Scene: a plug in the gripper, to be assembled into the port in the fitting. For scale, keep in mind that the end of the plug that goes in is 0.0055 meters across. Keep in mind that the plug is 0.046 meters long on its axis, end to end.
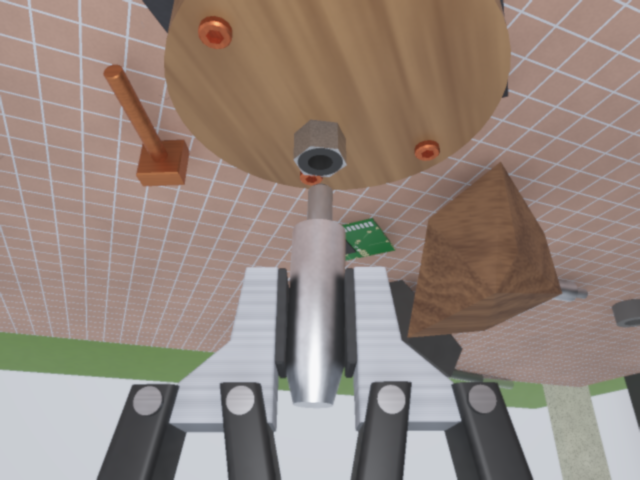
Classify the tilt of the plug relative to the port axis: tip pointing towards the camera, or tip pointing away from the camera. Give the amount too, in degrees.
Towards, 1°
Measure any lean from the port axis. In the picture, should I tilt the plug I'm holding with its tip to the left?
Yes
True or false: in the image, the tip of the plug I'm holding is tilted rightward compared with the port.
True
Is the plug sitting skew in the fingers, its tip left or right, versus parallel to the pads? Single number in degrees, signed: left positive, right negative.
-2
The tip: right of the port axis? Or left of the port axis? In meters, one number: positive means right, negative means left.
0.0001
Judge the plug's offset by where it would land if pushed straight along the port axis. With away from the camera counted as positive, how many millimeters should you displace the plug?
5.5 mm
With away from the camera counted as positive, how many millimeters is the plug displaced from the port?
-5.5 mm
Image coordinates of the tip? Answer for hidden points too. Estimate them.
[320, 188]
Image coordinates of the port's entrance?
[320, 162]
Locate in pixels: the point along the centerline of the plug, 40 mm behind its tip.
[314, 369]
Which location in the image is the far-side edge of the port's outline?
[320, 169]
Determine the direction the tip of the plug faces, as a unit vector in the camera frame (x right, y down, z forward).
[0.03, -0.89, 0.46]
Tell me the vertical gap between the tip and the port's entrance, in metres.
0.0113 m
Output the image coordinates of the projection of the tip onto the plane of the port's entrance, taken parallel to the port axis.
[320, 148]
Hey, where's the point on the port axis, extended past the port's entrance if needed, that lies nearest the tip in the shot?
[320, 201]
